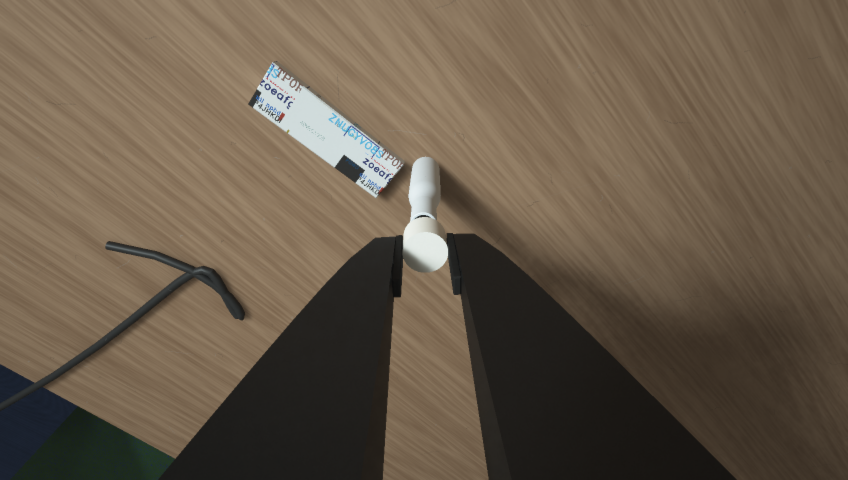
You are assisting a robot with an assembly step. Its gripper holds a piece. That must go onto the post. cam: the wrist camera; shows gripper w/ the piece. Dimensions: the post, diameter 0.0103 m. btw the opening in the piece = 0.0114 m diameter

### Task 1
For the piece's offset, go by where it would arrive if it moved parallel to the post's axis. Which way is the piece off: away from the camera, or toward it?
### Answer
toward
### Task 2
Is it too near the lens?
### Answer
Yes
